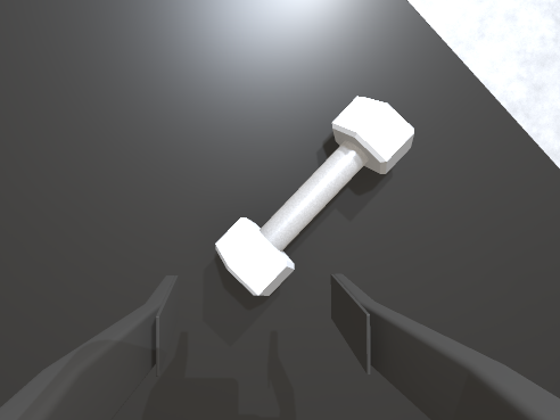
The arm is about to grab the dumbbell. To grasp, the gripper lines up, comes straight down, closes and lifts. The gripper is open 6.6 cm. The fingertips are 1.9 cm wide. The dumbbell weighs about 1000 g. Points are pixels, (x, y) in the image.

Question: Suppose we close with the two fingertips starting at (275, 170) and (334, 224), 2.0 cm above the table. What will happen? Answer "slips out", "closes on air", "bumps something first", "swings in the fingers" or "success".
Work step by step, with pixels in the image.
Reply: Way in: clear.
The fingers overlap it by 1.8 cm from their tips.
Width at the pads: 2.4 cm
Once gripped, the pads press on it head-on.
Weight: about 1000 g
Center of mass: (313, 195), 0.5 cm horizontally from the middle of where it's gripped
The pads can hold that.
Answer: success
